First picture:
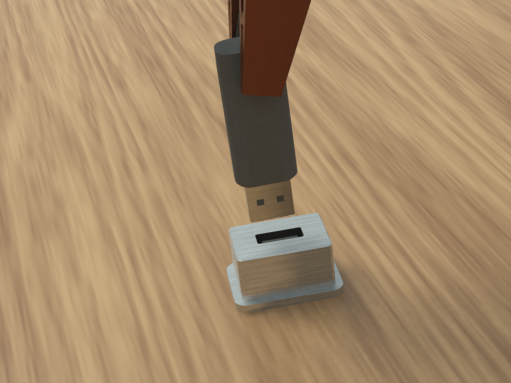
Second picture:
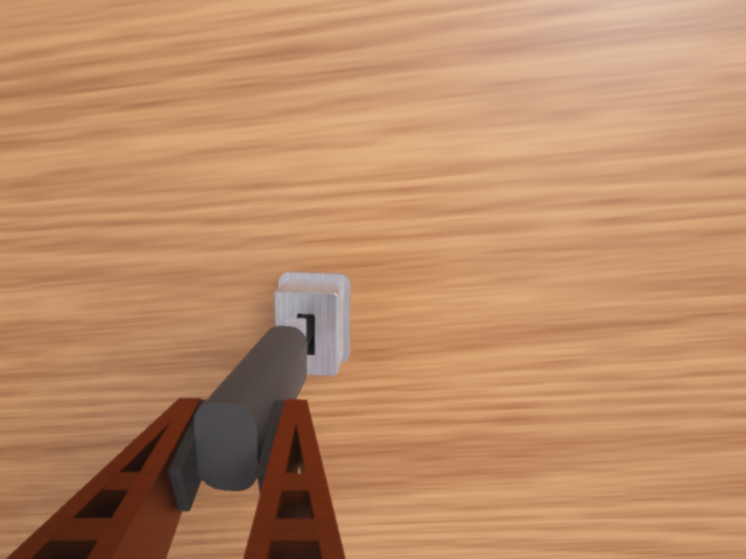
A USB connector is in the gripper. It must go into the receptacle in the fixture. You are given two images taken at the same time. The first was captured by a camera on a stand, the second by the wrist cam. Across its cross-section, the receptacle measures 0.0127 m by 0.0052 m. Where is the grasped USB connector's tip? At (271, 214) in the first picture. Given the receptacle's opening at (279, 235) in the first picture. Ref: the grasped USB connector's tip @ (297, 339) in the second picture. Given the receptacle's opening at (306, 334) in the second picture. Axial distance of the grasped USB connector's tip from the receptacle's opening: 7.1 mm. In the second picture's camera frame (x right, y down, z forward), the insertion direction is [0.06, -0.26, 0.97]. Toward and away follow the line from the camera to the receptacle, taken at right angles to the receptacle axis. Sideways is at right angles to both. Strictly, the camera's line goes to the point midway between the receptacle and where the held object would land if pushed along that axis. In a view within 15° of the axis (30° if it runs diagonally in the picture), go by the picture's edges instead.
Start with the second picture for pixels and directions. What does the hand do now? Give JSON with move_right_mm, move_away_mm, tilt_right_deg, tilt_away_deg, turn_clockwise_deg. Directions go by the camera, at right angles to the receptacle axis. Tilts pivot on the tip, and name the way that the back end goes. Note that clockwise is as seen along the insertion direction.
{"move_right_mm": 1.4, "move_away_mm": 1.0, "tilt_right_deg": 2, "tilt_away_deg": 1, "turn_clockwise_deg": -1}
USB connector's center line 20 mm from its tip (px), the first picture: (262, 148)
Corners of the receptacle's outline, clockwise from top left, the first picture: (254, 234), (300, 226), (304, 236), (257, 244)
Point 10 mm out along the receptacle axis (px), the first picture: (275, 203)
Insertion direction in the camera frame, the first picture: [0.10, 0.87, 0.48]
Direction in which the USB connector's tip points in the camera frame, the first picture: [0.13, 0.86, 0.50]
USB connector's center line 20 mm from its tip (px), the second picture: (277, 370)
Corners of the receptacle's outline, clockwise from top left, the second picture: (296, 313), (315, 314), (315, 355), (297, 354)
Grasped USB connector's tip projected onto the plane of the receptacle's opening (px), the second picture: (303, 329)
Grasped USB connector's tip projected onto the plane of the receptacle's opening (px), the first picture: (274, 237)
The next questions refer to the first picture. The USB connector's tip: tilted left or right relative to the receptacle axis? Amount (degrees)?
2 degrees right
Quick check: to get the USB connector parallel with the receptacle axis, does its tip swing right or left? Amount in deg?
2 degrees left
